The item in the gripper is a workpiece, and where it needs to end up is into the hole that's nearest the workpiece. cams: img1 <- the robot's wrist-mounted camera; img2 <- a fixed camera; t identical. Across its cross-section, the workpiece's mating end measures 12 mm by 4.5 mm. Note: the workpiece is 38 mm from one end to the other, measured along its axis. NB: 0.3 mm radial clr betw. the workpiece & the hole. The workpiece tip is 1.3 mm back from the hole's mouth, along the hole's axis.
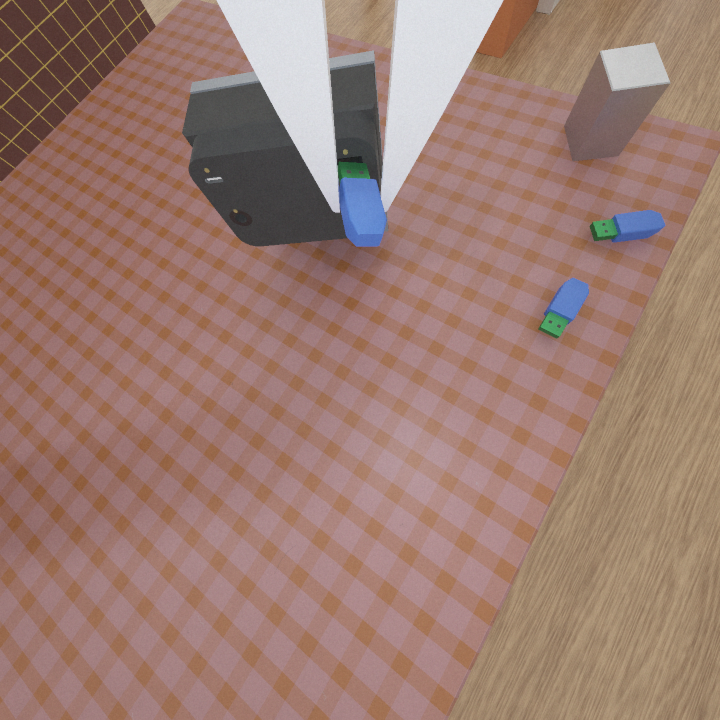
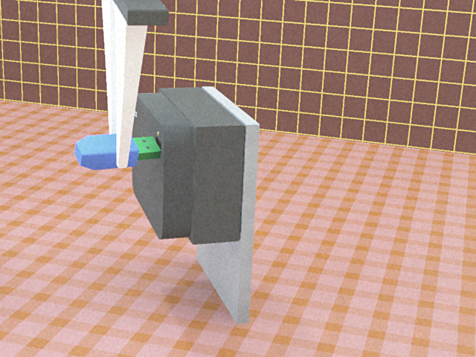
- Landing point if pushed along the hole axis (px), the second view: (159, 147)
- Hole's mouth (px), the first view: (347, 163)
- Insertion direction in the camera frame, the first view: [0.00, -0.96, 0.29]
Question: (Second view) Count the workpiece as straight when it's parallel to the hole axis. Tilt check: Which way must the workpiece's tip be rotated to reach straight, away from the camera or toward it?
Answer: The tip must be rotated 10.4° toward the camera.
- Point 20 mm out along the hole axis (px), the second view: (116, 146)
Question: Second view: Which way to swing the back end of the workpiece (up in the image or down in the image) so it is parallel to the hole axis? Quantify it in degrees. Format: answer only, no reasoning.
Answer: Up, 2.4 degrees
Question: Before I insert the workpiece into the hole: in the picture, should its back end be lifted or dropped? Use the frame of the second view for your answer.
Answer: Lifted
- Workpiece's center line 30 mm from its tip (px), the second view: (96, 152)
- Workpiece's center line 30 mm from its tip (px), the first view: (364, 223)
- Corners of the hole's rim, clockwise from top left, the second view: (155, 135), (161, 142), (161, 153), (155, 146)
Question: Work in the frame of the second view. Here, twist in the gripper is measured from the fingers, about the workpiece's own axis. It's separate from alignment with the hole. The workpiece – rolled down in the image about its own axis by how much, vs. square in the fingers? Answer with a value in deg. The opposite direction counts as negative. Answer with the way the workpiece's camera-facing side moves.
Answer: 12.1
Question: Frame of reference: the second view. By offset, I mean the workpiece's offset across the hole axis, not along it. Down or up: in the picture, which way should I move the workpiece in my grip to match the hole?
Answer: up
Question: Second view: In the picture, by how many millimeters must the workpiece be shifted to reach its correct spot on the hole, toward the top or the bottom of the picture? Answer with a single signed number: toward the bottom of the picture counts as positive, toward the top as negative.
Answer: -1.3 mm
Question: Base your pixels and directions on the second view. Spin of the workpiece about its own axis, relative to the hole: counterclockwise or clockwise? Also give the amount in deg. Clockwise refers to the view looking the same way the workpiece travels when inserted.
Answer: Clockwise, 20.4 degrees
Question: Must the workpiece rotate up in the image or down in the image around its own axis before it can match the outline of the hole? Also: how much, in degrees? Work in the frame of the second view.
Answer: Up, 20.4 degrees
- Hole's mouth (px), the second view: (158, 144)
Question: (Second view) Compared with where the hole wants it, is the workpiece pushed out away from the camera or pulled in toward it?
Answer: Pulled in
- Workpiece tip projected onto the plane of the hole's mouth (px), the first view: (351, 164)
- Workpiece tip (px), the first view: (351, 167)
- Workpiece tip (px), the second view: (156, 147)
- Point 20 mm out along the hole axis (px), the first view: (347, 201)
